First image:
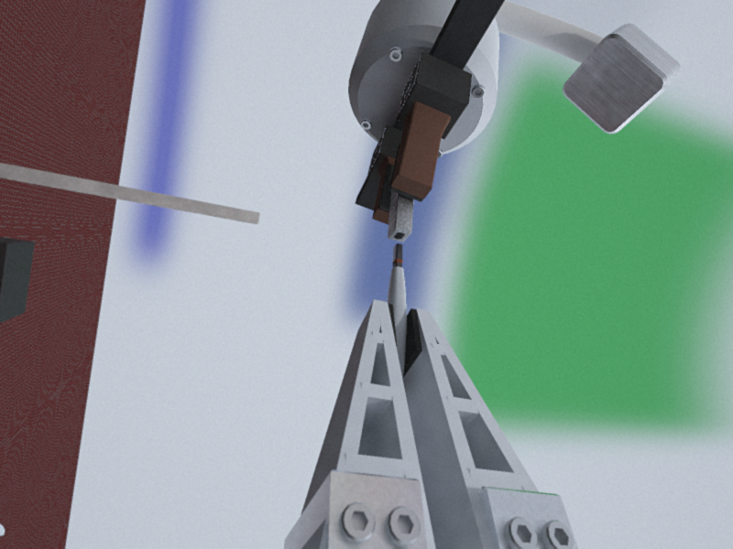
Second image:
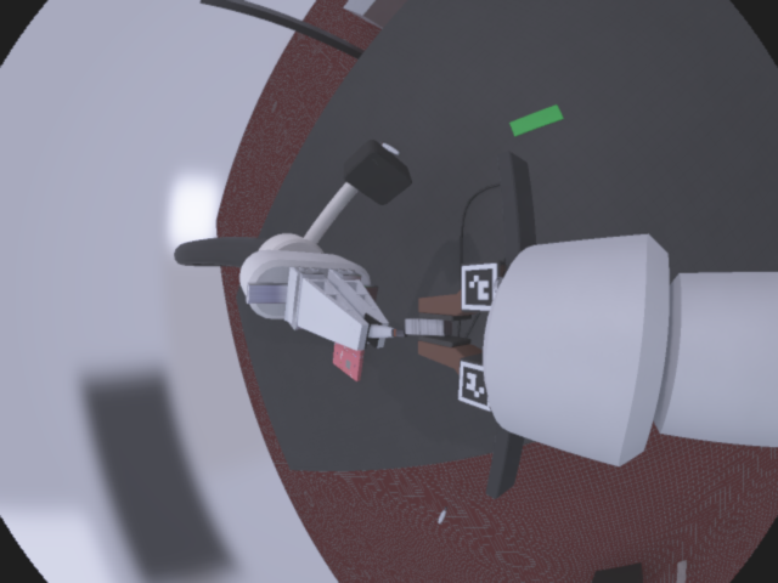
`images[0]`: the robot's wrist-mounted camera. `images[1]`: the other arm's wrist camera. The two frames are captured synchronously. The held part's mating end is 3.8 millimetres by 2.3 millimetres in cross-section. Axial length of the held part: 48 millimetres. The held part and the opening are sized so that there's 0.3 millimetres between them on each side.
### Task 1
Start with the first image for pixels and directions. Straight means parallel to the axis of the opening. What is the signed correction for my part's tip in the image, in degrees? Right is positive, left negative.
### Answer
2°
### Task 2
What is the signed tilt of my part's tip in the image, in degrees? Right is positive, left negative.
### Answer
-2°
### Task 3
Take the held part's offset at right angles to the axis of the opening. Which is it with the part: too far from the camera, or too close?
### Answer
Too far from the camera, 3.7 mm.
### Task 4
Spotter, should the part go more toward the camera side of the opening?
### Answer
Yes
